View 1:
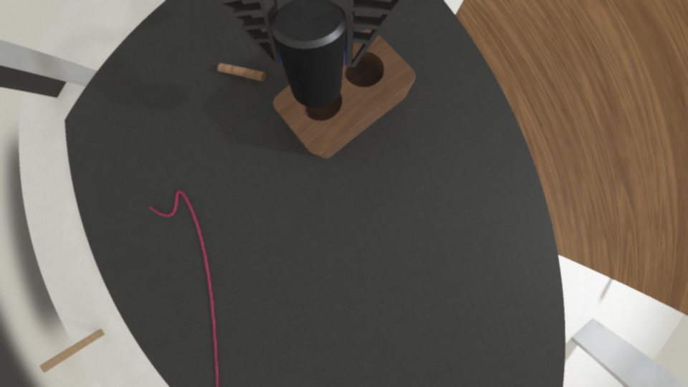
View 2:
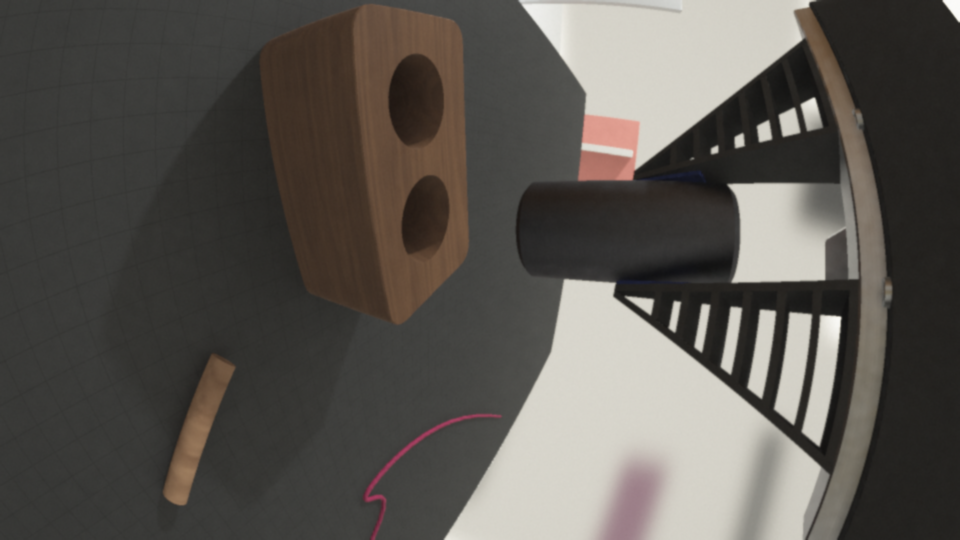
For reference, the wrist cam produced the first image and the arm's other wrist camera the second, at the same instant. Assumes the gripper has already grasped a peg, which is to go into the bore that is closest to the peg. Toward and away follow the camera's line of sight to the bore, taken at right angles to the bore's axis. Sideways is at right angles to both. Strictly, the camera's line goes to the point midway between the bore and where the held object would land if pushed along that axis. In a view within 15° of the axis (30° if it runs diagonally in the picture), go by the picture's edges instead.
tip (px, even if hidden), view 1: (316, 86)
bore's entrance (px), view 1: (321, 100)
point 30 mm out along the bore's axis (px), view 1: (312, 85)
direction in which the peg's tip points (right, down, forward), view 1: [-0.04, 0.07, 1.00]
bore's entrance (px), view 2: (427, 219)
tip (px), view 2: (531, 229)
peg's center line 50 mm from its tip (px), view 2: (715, 236)
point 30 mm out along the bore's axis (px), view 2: (520, 234)
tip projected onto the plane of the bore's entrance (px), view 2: (432, 213)
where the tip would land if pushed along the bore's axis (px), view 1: (325, 103)
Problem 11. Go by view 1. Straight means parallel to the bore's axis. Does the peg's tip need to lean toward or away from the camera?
It needs to lean away from the camera.
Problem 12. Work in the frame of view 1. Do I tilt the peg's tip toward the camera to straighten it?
No.
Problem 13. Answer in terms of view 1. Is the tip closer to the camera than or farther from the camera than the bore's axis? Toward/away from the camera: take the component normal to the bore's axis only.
closer
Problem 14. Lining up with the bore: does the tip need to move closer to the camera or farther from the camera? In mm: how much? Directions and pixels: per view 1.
farther, 3 mm
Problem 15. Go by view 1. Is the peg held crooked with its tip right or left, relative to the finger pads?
left
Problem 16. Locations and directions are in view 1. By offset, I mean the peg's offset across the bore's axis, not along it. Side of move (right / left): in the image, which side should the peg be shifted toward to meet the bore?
Left
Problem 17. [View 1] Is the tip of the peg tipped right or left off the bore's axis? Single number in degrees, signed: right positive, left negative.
-9
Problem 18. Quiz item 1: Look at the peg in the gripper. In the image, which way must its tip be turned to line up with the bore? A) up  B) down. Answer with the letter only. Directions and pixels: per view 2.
A
